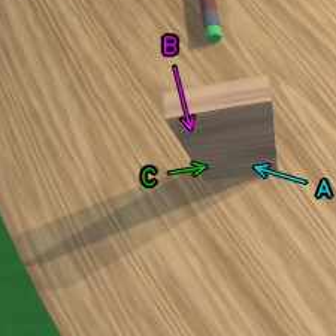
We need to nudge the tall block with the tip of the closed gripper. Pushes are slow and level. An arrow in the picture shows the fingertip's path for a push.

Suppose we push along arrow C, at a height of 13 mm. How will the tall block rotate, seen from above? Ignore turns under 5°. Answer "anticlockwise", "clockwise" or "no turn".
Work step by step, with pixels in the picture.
The push goes from [169, 173] to [205, 166].
In the picture, it goes mostly right.
The center of mass is at [230, 138]. Projected to the push's height, it's at [238, 161].
The push's line passes through the center of mass.
Pushing right, through the center of mass, slides it with almost no turn.
Answer: no turn
